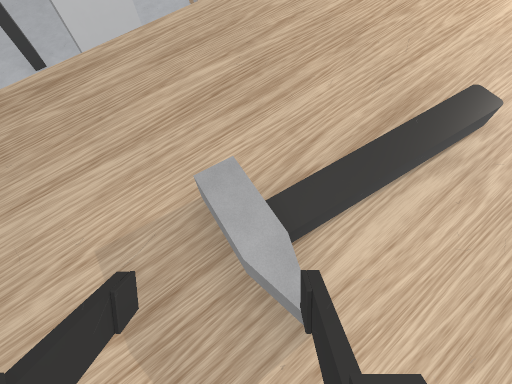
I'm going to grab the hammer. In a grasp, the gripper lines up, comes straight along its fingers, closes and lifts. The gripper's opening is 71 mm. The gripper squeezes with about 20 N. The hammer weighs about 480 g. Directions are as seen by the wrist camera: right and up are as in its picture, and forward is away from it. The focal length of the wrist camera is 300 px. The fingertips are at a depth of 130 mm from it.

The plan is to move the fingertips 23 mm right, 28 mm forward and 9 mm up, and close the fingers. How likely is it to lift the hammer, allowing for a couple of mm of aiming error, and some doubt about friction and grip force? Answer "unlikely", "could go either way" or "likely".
likely

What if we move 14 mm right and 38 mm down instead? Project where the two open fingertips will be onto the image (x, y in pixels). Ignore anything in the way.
(170, 375) and (333, 376)
